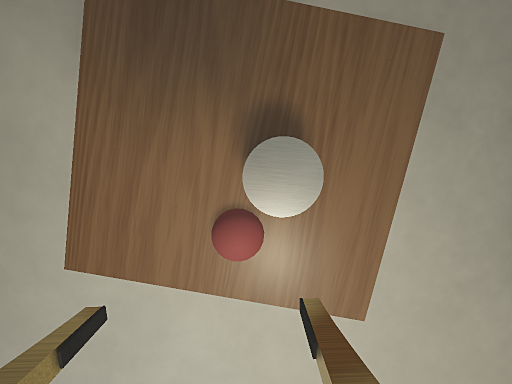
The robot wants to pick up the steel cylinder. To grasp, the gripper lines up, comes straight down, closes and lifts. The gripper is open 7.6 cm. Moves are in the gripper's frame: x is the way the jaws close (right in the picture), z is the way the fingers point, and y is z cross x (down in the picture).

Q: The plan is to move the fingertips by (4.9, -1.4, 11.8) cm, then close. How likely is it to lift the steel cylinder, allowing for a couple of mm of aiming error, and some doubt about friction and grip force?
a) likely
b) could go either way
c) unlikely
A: c

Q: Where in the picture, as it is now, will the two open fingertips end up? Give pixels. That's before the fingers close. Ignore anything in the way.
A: (243, 209) and (330, 205)

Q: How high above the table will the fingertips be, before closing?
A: 2.3 cm

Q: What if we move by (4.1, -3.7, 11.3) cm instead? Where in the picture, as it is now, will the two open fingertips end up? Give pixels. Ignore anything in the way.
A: (232, 183) and (323, 179)

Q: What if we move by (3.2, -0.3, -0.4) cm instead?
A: (184, 308) and (386, 300)
